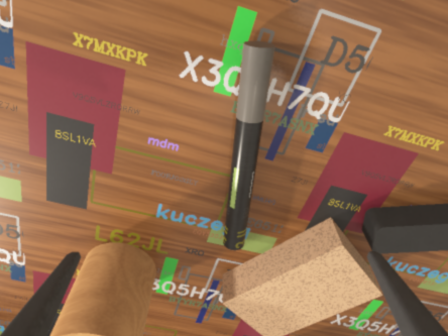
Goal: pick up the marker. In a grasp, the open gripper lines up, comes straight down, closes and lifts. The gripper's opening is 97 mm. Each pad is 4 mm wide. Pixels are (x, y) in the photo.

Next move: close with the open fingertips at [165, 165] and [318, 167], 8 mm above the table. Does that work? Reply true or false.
true
